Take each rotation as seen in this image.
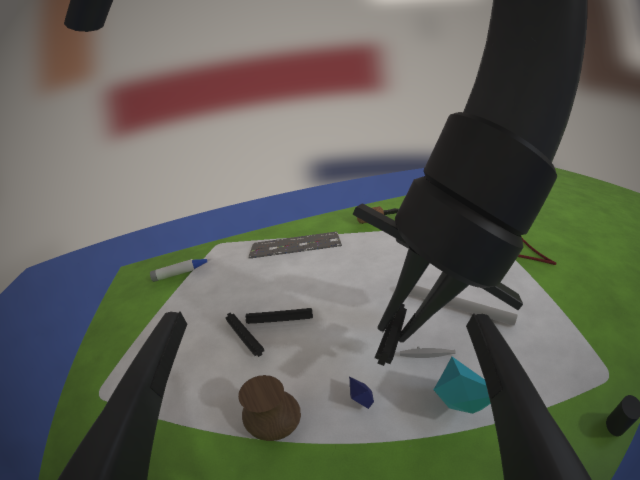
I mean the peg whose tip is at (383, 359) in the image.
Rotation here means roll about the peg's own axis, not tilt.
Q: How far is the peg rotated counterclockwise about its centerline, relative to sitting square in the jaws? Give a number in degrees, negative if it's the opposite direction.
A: 10
